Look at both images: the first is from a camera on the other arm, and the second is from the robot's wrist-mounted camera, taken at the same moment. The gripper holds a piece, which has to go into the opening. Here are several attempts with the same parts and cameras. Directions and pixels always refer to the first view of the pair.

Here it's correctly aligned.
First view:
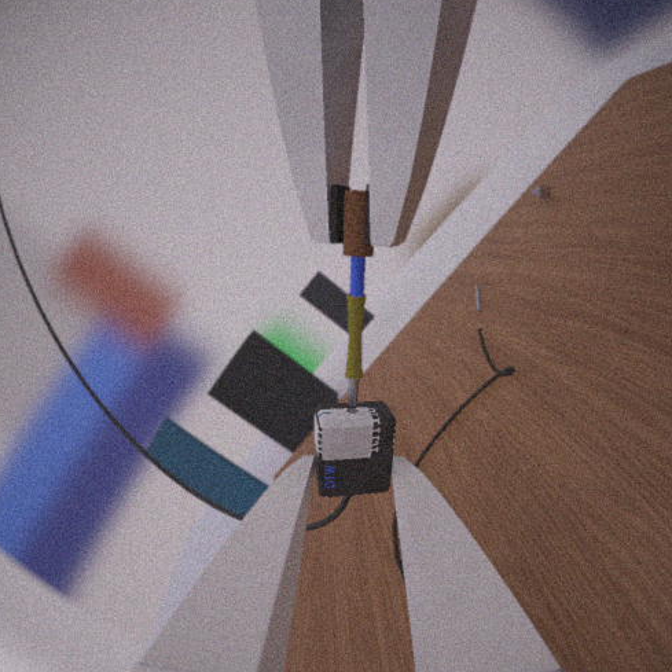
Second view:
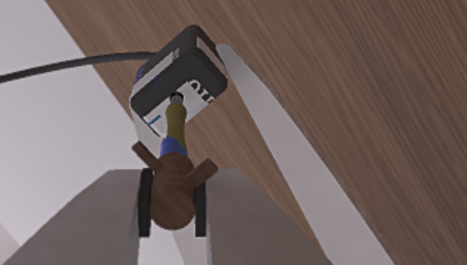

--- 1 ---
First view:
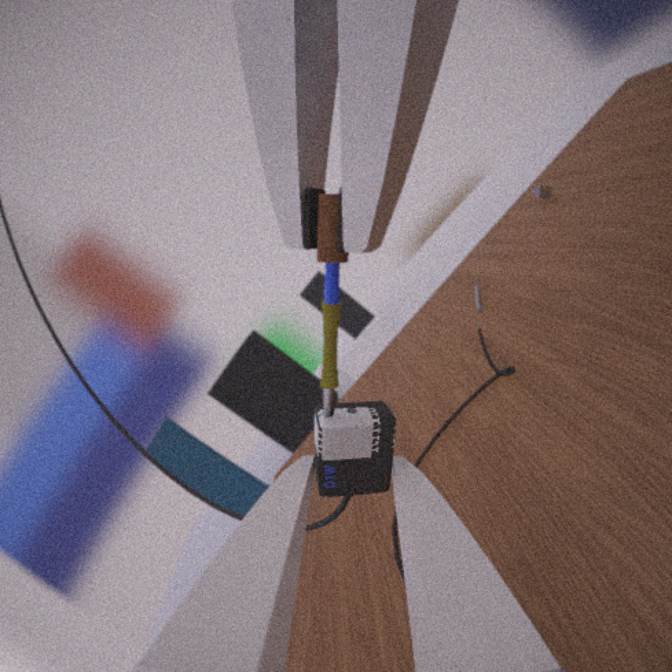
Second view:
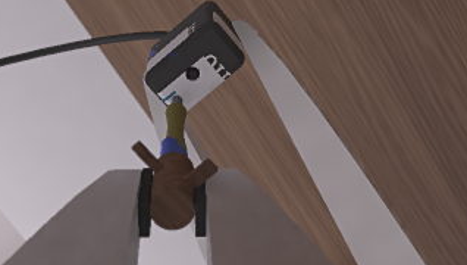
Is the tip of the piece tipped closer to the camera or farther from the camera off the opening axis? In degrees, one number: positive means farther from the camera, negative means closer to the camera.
0
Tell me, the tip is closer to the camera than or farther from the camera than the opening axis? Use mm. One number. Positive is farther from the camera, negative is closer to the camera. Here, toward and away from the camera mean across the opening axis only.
-4.4
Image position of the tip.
[328, 415]
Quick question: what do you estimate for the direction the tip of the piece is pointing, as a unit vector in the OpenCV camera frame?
[-0.04, 0.89, 0.46]

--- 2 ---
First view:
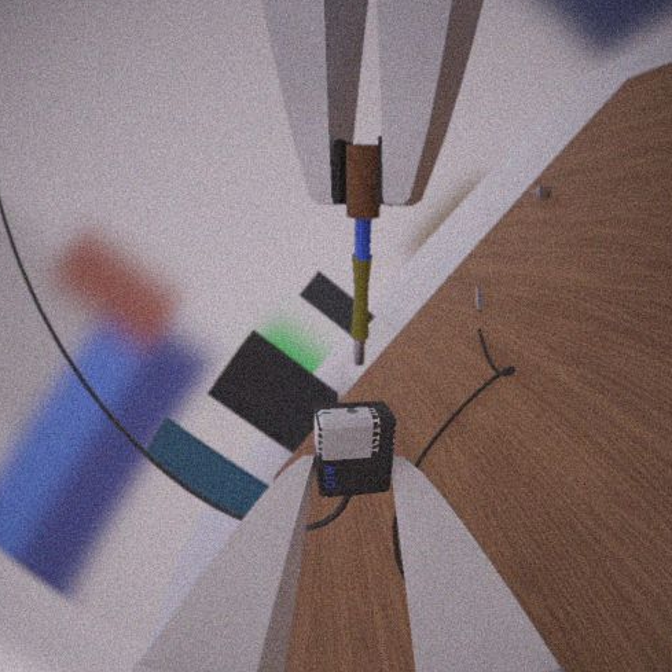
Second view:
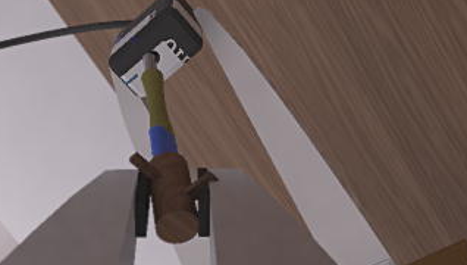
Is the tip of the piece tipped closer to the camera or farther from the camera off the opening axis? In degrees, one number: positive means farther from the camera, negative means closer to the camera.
16
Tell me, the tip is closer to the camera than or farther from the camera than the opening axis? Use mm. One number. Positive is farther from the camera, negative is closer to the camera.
4.0
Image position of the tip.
[359, 363]
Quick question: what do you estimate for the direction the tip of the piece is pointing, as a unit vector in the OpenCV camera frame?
[-0.01, 0.73, 0.68]

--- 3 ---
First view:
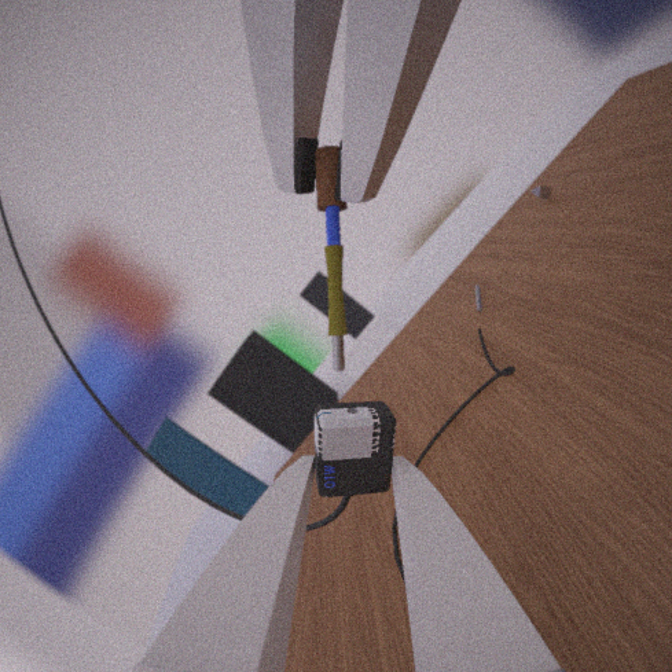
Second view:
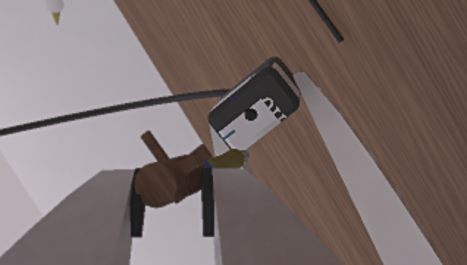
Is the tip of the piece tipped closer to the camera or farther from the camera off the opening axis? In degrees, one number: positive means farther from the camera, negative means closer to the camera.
-12
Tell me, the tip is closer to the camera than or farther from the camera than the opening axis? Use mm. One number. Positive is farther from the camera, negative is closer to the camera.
-7.7
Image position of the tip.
[339, 370]
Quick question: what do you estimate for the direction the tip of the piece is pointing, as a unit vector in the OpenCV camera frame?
[0.04, 0.97, 0.25]
